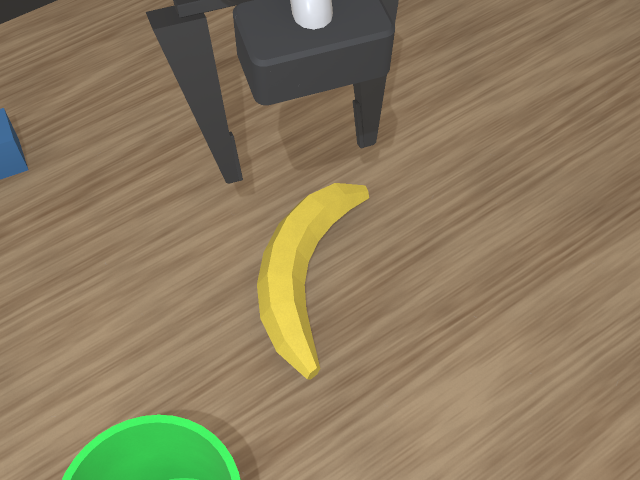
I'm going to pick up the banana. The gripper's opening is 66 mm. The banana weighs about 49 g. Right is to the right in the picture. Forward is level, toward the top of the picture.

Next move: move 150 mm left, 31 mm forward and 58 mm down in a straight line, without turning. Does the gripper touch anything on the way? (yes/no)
no
